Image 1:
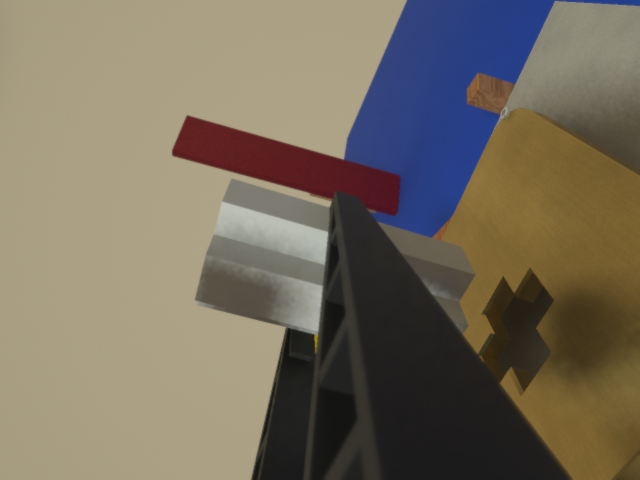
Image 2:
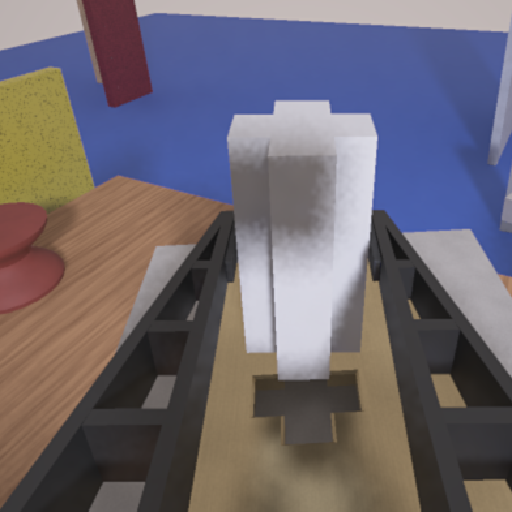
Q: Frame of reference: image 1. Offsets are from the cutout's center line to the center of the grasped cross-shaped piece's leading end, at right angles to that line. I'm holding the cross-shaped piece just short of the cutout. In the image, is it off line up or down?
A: up
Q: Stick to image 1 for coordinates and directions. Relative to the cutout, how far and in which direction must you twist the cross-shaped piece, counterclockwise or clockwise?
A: Twist it 1.9° counterclockwise.
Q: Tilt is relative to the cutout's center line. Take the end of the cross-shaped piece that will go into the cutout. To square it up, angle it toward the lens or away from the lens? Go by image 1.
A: Toward the lens
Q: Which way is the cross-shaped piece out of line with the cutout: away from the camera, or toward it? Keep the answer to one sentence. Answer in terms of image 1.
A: It is out of line away from the camera.
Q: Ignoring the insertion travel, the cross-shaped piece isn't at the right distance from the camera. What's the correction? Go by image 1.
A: Bring it closer to the camera.
